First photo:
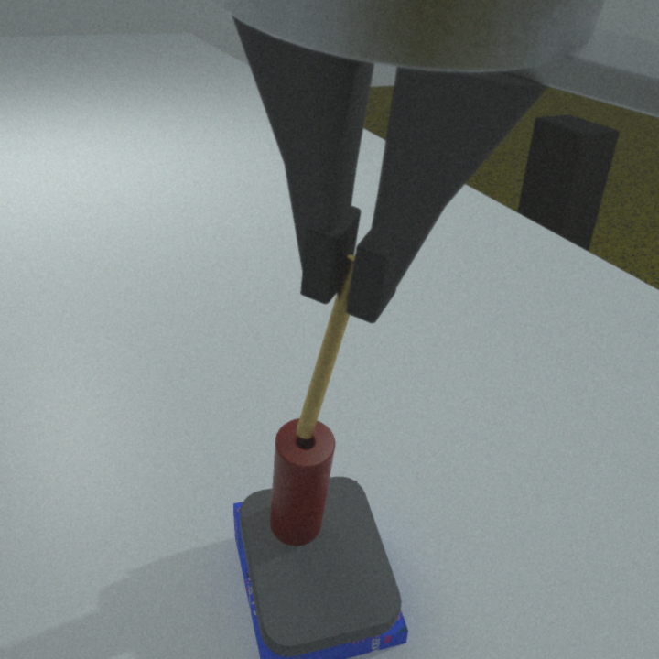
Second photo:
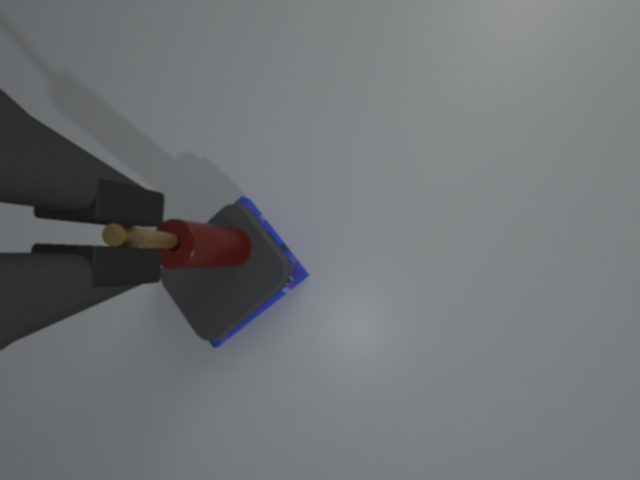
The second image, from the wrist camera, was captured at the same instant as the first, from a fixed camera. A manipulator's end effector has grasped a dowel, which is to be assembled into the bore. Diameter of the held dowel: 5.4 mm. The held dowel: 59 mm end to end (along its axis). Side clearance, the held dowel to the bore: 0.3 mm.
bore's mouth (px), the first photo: (305, 441)
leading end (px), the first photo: (304, 433)
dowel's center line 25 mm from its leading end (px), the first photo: (324, 365)
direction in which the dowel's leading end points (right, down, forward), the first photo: [-0.26, 0.88, 0.40]
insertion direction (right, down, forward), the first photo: [-0.10, 0.71, 0.70]
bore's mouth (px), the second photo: (172, 243)
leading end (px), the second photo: (170, 240)
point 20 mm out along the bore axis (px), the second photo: (136, 241)
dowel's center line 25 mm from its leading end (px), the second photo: (152, 238)
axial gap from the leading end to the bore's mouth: 2.5 mm
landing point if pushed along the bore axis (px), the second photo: (174, 240)
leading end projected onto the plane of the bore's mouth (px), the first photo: (303, 438)
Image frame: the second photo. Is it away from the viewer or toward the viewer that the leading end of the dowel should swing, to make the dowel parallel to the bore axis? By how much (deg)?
22.2° toward
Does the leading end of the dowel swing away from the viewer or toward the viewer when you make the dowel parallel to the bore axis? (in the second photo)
toward
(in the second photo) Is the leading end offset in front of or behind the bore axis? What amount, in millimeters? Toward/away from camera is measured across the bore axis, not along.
0.7 mm in front
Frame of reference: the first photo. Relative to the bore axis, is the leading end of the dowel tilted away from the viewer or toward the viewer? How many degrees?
20.5° toward
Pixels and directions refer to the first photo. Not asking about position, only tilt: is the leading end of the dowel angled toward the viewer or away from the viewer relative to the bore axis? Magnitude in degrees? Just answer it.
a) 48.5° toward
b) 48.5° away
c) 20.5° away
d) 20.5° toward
d
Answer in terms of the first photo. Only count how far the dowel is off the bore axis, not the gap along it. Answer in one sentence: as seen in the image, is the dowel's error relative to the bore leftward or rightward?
Its error is leftward.
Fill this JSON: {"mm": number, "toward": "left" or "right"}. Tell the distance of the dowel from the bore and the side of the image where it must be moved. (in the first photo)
{"mm": 0.7, "toward": "right"}
